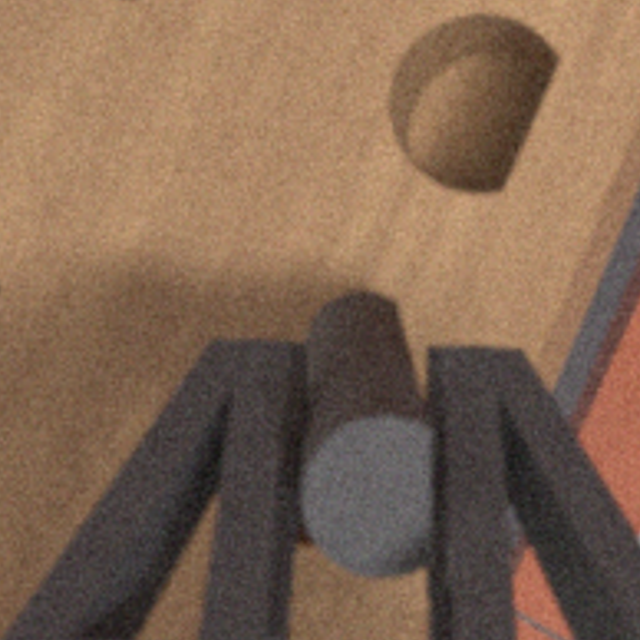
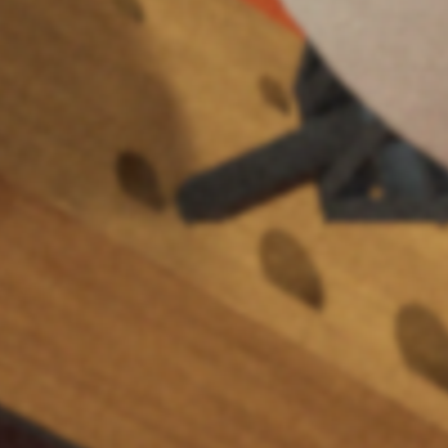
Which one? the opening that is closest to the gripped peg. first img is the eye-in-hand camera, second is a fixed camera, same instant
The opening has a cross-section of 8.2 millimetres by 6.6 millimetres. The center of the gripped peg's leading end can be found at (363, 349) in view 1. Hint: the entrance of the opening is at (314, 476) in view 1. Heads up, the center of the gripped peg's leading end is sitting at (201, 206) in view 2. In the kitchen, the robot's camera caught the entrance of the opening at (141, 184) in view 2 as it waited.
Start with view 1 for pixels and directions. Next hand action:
Swing the gripped peg's rear end 9° to the left and 15° toward the top of the picture, pivoting on its tip. Turn it 24° clockwise, as seen from its rear end. Move the gripped peg 3.2 mm to the left and 7.5 mm toward the bottom of the picture. Then guide it straight in.
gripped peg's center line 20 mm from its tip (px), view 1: (374, 429)
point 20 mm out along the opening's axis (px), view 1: (251, 473)
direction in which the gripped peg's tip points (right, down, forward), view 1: [-0.03, -0.06, 1.00]
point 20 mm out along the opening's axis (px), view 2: (280, 103)
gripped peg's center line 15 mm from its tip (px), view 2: (286, 168)
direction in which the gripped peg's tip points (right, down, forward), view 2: [-0.71, 0.27, 0.65]
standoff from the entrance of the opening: 1.5 mm
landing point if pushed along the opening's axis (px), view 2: (191, 212)
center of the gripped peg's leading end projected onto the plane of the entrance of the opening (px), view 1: (366, 351)
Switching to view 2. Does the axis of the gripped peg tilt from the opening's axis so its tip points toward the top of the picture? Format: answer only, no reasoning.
yes
